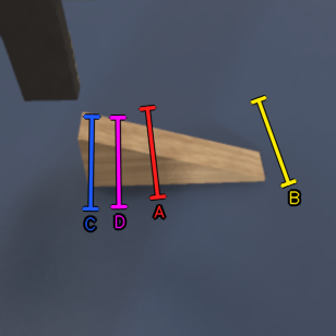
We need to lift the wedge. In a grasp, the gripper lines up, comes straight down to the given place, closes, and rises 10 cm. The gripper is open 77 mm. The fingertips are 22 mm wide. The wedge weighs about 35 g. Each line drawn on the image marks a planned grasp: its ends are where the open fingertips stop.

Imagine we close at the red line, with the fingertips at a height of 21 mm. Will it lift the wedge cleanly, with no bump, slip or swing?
Yes.
